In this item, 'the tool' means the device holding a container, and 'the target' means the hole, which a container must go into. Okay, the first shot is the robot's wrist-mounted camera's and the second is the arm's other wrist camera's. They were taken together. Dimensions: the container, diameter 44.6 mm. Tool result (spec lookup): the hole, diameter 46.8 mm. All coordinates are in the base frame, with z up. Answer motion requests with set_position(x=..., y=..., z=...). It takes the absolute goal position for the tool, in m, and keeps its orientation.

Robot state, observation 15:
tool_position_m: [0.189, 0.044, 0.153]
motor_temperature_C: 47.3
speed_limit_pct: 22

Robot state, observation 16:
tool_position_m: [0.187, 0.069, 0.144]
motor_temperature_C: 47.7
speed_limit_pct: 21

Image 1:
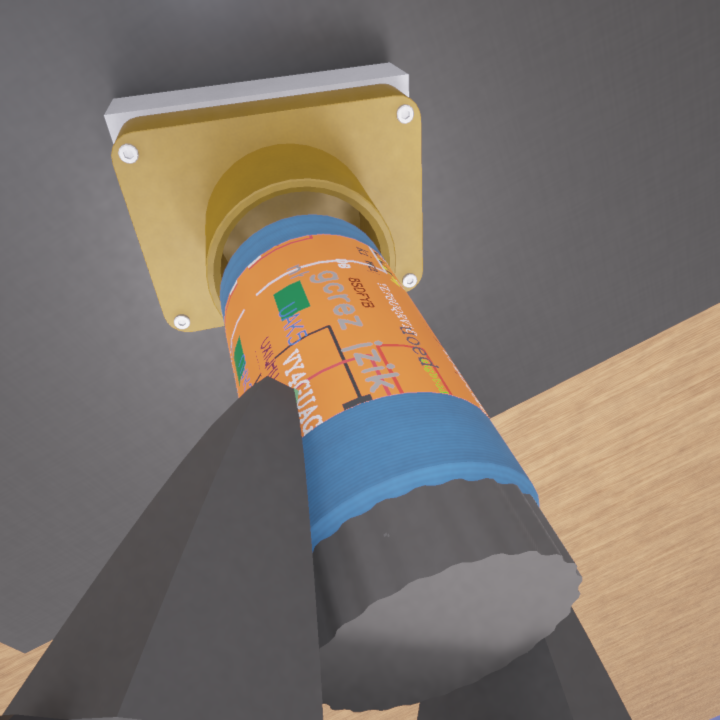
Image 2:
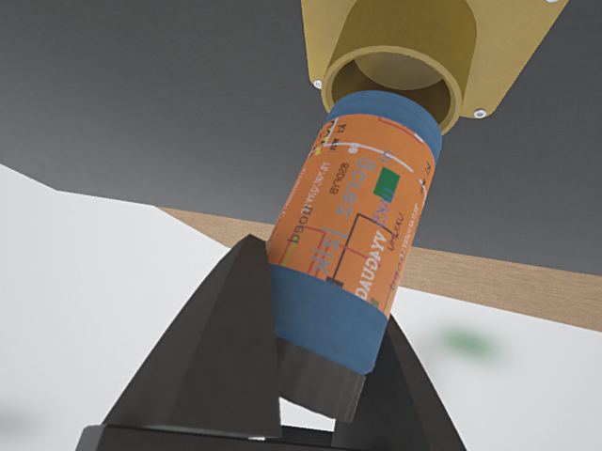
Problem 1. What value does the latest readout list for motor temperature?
47.7 C
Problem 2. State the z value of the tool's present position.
0.144 m
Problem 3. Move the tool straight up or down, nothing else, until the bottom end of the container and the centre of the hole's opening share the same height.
set_position(x=0.187, y=0.069, z=0.133)
